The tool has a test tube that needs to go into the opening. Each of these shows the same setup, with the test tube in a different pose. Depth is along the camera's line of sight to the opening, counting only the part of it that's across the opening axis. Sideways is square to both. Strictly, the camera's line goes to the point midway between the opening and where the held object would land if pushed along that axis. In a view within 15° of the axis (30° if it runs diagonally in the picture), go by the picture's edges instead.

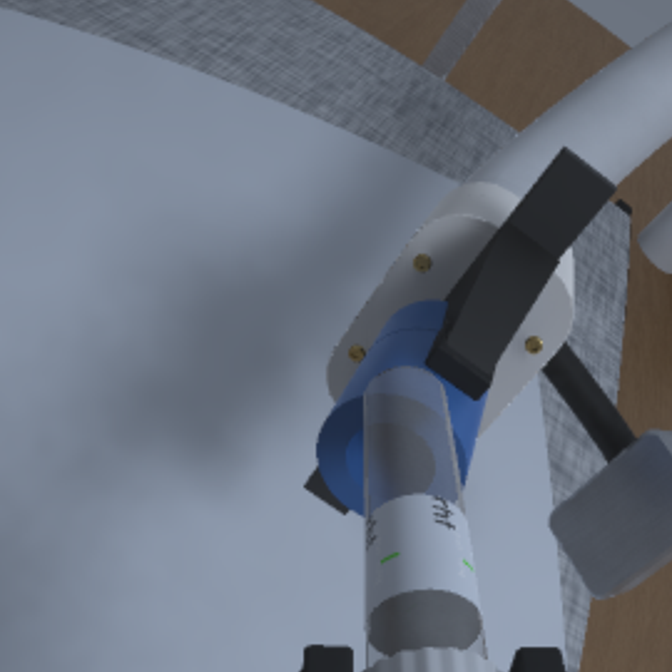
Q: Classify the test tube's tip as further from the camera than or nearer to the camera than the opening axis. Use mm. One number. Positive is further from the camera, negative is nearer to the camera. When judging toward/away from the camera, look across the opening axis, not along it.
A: -16.8
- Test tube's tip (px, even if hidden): [404, 398]
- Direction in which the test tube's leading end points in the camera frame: [0.00, -0.65, 0.76]

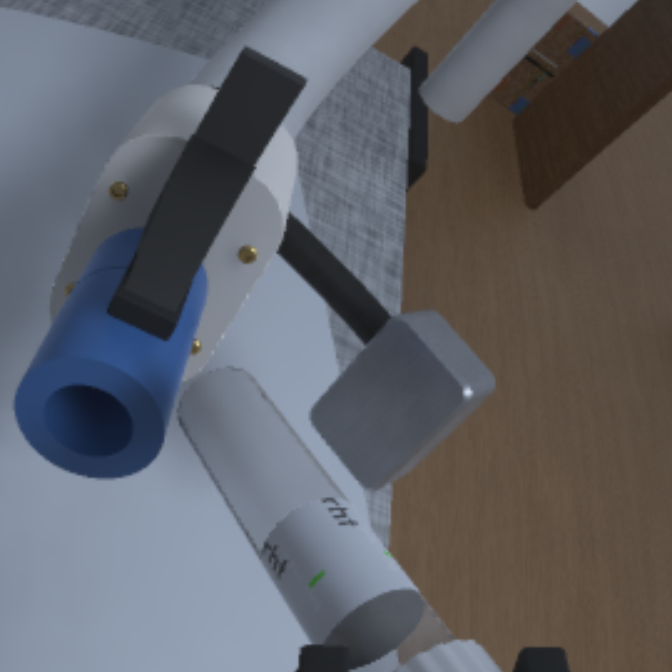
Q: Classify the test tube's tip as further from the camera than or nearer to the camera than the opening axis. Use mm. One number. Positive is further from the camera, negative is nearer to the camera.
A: -20.4
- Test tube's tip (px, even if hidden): [217, 402]
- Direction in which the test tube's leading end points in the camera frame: [-0.50, -0.62, 0.61]

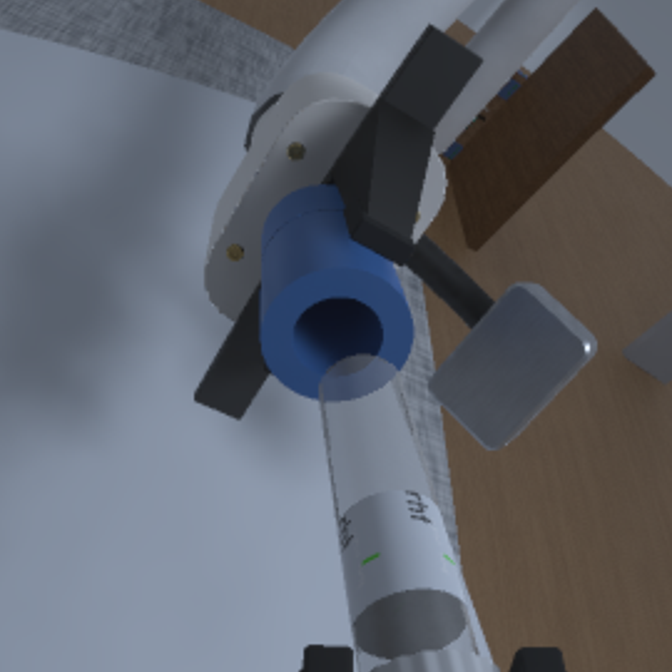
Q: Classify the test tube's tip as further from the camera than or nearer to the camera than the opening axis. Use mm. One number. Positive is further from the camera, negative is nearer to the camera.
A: +1.0
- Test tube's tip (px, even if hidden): [359, 387]
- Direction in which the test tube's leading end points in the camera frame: [-0.12, -0.68, 0.72]

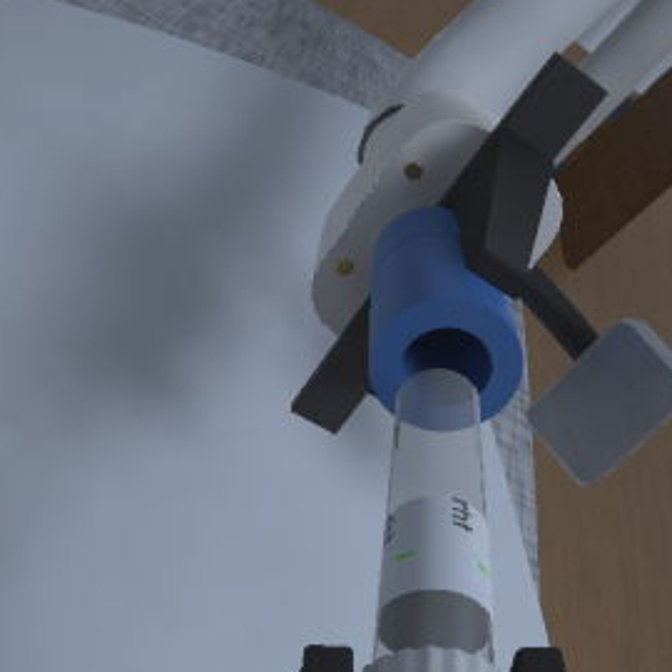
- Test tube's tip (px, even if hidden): [437, 401]
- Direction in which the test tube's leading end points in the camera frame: [0.09, -0.64, 0.76]

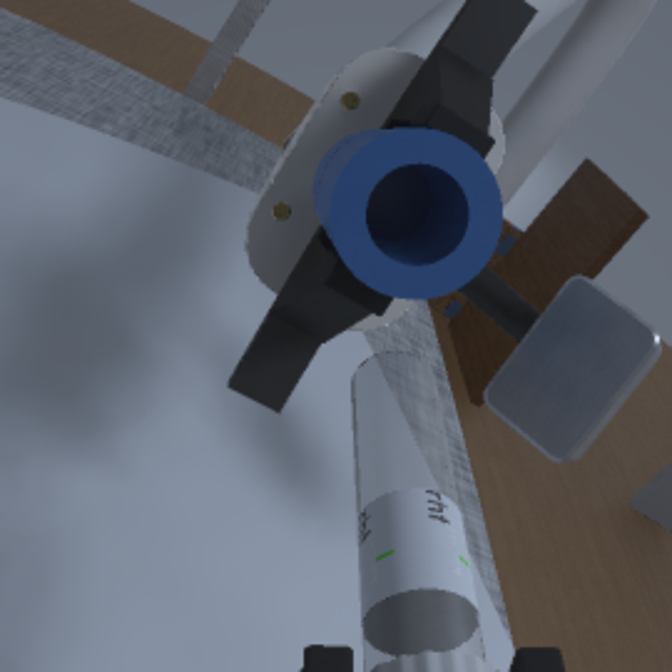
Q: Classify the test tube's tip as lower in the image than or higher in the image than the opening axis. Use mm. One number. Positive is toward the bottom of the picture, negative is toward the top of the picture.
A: +31.4
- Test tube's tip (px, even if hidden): [392, 383]
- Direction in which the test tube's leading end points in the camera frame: [-0.04, -0.69, 0.72]

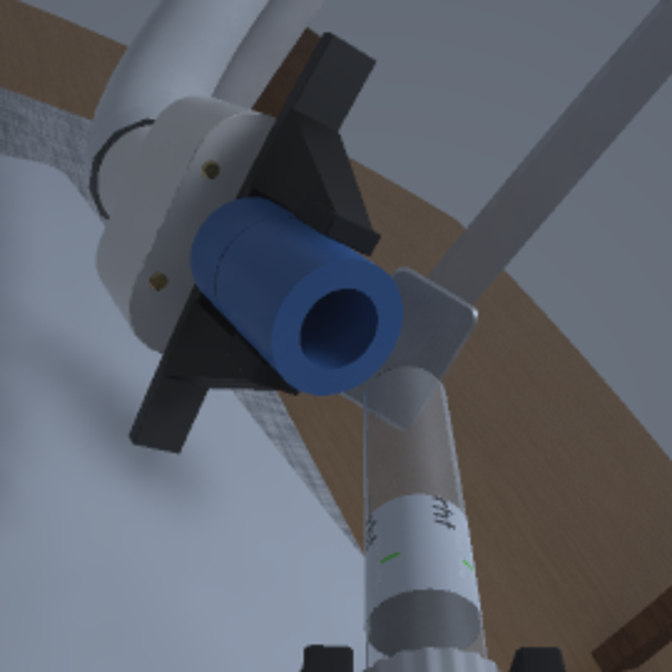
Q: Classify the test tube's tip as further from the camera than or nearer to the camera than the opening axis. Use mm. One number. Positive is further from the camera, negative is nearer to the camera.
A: +2.1
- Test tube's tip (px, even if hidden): [404, 398]
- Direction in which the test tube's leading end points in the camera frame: [0.00, -0.65, 0.76]

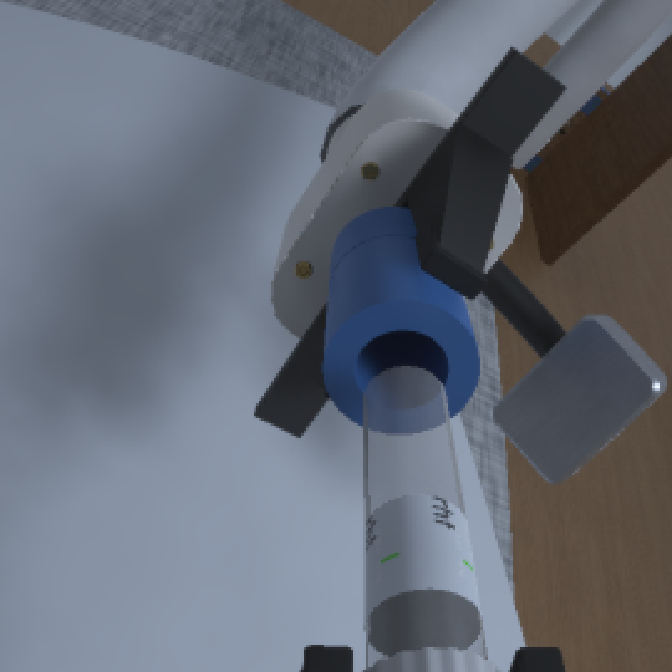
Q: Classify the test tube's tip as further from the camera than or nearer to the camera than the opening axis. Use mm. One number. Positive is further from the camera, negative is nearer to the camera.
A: 0.0
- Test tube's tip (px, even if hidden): [404, 398]
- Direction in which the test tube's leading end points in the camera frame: [0.00, -0.65, 0.76]

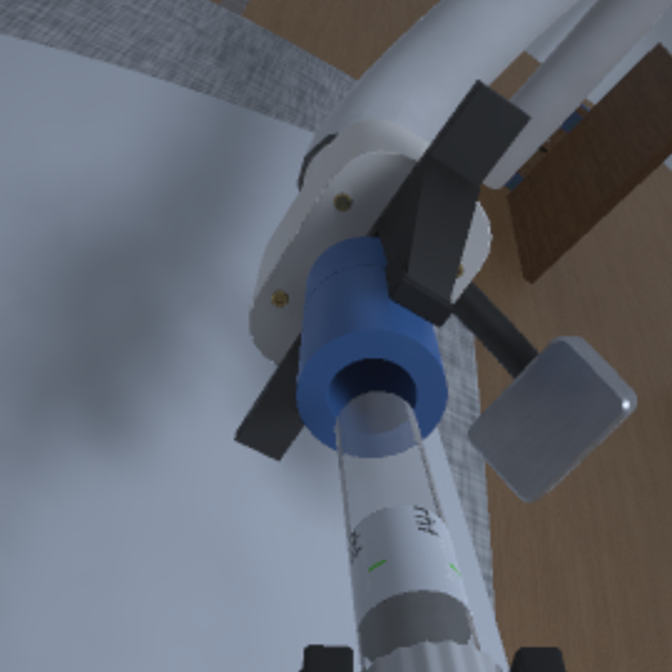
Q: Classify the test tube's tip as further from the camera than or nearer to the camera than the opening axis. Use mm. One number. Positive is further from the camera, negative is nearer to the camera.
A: -2.0
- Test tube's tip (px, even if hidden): [375, 425]
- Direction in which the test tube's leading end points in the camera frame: [-0.08, -0.58, 0.81]
